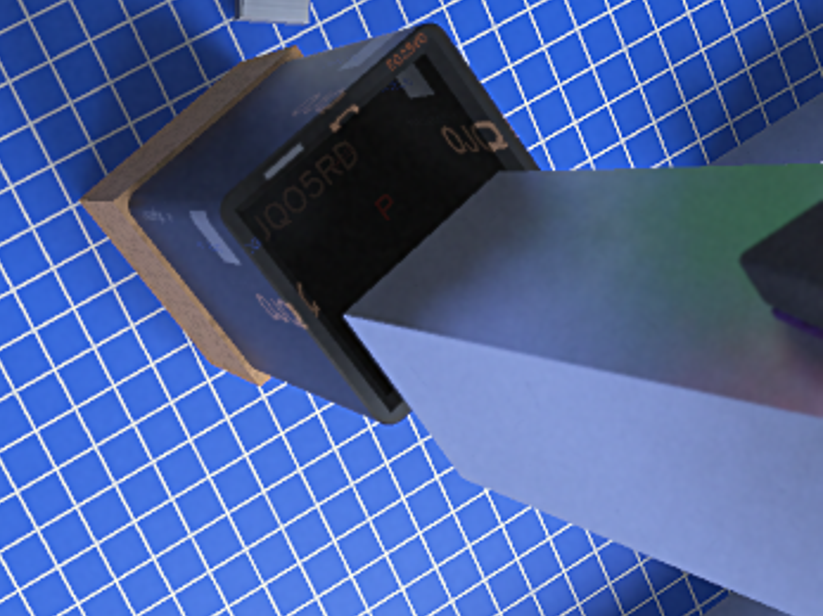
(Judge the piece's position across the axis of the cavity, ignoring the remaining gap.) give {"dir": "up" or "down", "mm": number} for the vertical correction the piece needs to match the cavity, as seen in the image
{"dir": "up", "mm": 12.2}
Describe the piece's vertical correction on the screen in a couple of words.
Move it up
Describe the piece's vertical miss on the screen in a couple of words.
Too far down
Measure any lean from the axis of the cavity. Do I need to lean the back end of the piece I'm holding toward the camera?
Yes.
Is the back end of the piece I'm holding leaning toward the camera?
No.
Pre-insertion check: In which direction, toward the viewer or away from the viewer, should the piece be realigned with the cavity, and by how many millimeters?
Toward the viewer, 5.6 mm
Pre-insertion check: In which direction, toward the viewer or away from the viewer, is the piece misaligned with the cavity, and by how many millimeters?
Away from the viewer, 5.6 mm
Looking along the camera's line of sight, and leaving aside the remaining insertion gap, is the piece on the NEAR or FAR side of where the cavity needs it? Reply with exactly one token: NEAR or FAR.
FAR
